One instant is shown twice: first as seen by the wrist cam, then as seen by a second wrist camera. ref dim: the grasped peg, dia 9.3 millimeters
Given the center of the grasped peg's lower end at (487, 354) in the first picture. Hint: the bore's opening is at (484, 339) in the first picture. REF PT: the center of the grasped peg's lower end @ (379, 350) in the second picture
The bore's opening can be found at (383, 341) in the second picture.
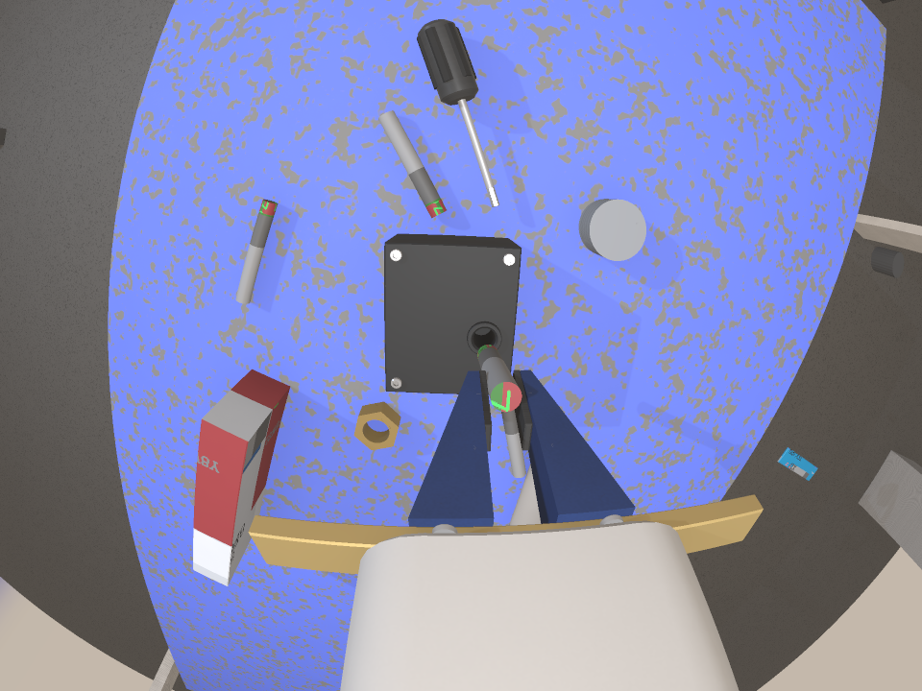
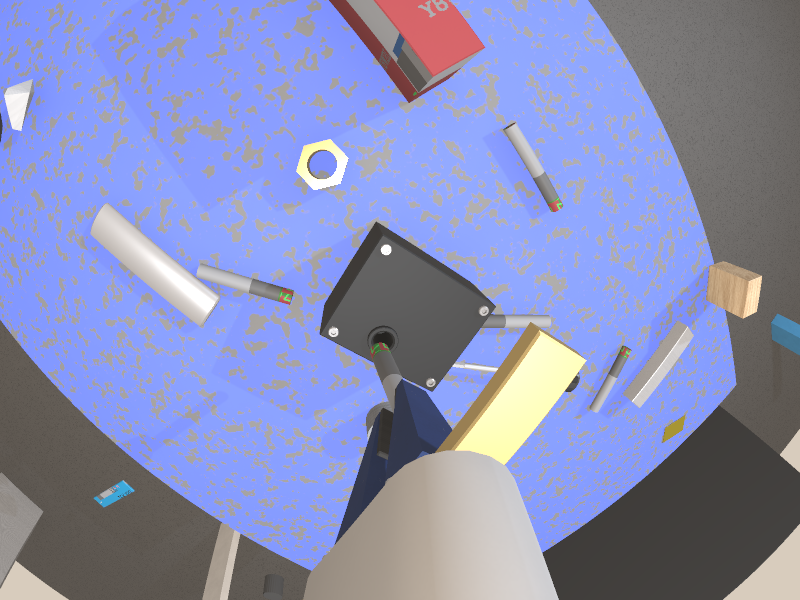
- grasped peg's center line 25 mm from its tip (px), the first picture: (493, 368)
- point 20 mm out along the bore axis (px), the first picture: (488, 355)
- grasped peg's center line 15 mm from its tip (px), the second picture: (386, 367)
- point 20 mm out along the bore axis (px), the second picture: (386, 360)
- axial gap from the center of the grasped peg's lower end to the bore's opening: 11.9 mm
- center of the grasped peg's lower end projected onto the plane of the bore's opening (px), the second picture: (377, 340)
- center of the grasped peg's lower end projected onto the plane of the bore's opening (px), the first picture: (485, 345)
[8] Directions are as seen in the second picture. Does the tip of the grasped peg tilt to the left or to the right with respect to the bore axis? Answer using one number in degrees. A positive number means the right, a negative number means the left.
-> -7
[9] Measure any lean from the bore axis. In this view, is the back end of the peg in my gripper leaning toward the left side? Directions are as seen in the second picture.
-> No
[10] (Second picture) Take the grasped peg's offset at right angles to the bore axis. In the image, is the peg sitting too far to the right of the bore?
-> No
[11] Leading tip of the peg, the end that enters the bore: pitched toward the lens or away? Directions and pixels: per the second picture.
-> Toward the lens
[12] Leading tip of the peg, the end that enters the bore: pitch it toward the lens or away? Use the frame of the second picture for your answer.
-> Away
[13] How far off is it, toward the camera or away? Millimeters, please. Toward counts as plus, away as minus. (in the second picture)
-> +1.4 mm
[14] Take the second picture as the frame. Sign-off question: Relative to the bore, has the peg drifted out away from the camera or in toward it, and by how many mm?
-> In toward the camera, 1.4 mm
